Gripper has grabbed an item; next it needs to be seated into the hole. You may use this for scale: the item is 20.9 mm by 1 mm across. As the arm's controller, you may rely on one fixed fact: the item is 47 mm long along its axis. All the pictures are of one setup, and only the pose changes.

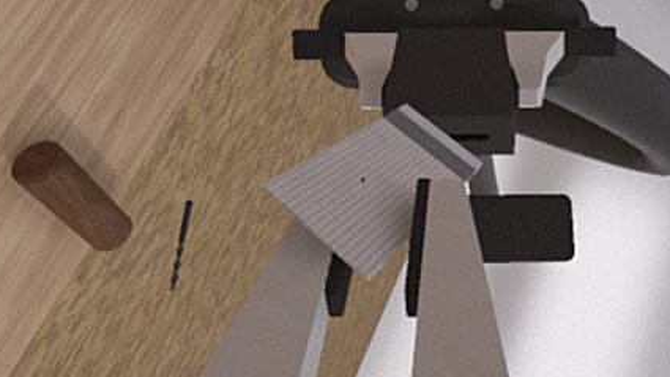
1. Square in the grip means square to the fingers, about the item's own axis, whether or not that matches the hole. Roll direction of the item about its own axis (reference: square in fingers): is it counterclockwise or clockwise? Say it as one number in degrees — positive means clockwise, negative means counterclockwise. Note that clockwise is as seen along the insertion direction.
32

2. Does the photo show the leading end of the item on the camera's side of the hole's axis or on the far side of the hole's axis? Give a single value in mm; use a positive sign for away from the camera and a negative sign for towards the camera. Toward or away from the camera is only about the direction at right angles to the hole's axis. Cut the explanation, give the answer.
-11.8

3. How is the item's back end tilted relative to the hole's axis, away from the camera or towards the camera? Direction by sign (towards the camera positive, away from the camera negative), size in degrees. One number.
15

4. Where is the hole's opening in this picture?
(443, 138)

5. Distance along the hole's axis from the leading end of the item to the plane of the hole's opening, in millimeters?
15.7 mm

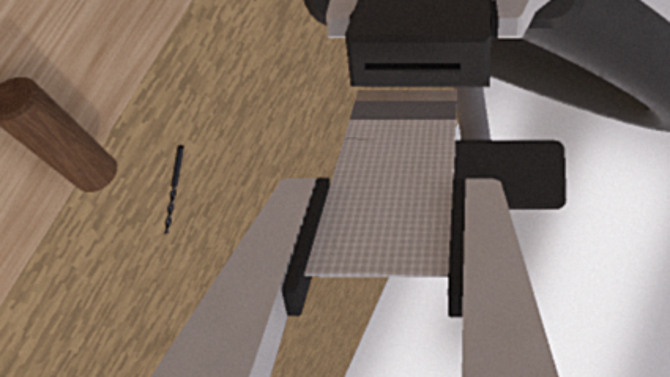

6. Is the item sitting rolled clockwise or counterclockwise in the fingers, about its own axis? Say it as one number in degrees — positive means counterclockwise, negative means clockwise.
0

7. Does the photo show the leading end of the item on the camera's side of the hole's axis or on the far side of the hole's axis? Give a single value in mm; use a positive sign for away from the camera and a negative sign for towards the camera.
0.0

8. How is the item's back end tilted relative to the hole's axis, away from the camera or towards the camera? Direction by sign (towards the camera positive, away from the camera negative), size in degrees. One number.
0

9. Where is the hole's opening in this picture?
(411, 67)

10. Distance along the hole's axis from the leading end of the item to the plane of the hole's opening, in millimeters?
9.8 mm

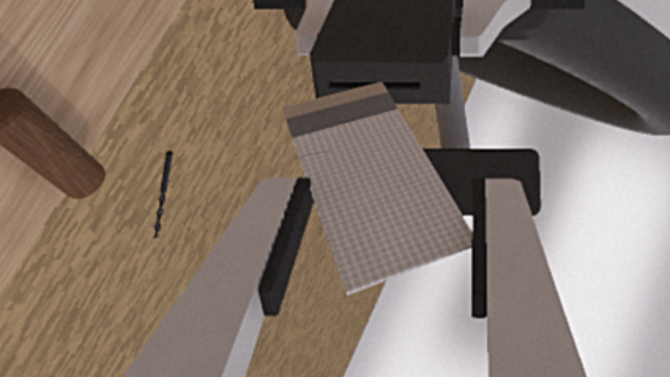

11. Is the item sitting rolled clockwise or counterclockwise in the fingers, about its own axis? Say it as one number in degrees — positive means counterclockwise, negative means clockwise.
0

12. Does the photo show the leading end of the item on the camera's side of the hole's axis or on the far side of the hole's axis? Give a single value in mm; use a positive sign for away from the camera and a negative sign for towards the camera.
-5.9

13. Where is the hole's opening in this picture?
(374, 85)

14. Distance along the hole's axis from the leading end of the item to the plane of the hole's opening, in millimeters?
16.1 mm
